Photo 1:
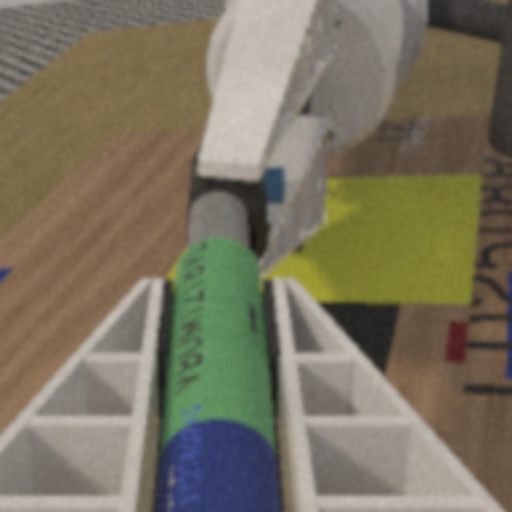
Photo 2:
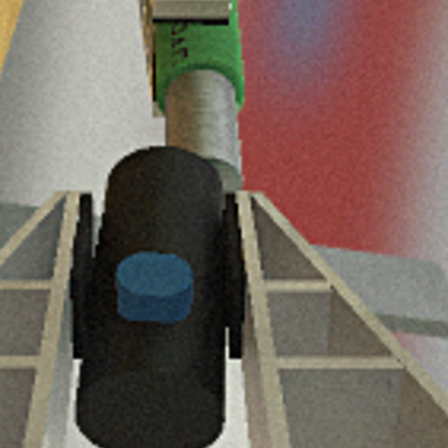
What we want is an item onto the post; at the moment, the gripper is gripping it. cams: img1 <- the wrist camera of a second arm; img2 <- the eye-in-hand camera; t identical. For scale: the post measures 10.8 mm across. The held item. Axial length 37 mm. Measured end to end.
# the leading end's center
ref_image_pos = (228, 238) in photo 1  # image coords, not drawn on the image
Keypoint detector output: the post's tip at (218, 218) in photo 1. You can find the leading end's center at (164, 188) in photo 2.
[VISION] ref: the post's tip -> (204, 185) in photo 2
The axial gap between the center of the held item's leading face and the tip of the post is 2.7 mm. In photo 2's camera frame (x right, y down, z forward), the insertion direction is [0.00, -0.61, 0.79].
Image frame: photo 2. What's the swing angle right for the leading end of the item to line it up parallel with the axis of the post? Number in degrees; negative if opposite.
-3

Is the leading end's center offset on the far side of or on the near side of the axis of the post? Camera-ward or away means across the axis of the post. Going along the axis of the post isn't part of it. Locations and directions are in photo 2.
near side

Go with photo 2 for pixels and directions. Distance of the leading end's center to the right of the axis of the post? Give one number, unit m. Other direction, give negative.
-0.0055

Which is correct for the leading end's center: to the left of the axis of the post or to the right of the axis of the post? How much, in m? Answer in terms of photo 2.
0.0055 m left
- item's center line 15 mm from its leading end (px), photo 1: (227, 207)
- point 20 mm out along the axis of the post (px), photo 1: (218, 174)
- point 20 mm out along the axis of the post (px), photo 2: (209, 295)
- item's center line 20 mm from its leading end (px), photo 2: (157, 301)
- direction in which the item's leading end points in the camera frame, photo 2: [0.05, -0.61, 0.79]
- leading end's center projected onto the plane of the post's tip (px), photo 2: (164, 175)
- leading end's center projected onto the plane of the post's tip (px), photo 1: (228, 244)

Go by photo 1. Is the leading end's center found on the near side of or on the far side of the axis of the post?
far side

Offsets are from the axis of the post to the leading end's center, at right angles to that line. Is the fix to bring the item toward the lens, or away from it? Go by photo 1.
Toward the lens, 5.6 mm.
